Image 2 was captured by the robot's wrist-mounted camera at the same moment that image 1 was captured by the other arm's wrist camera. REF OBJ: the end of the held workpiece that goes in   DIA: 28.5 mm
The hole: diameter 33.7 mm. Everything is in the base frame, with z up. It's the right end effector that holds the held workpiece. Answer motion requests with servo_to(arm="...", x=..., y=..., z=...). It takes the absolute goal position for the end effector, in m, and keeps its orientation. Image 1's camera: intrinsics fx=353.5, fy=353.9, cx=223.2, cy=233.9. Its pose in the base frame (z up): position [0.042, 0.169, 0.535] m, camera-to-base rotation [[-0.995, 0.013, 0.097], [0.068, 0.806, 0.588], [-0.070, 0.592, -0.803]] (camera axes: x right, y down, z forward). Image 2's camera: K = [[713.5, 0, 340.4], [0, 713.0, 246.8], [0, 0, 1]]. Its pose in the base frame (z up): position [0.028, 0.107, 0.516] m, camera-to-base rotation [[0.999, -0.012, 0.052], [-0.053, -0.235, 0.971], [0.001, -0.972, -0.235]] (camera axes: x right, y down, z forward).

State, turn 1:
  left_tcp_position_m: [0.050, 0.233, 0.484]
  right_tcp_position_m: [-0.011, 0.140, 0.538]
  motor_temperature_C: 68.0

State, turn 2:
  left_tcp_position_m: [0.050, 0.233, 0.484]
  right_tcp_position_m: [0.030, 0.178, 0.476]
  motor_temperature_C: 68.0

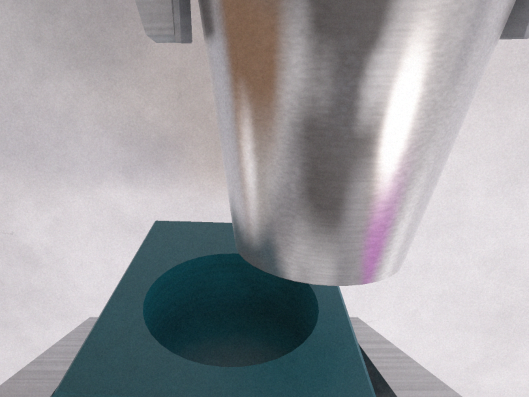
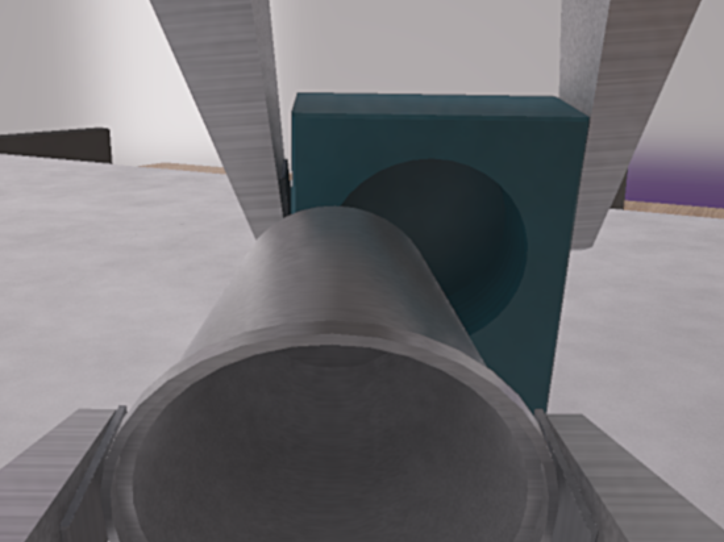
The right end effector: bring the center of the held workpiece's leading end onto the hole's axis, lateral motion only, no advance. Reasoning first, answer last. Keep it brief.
Now at [0.030, 0.178, 0.476]
Move by [0.015, -0.001, 0.001]
x: 0.030 + 0.015 = 0.045
y: 0.178 - 0.001 = 0.177
z: 0.476 + 0.001 = 0.477
Answer: servo_to(arm="right", x=0.045, y=0.177, z=0.477)

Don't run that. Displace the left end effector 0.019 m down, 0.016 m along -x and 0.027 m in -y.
servo_to(arm="left", x=0.034, y=0.206, z=0.465)
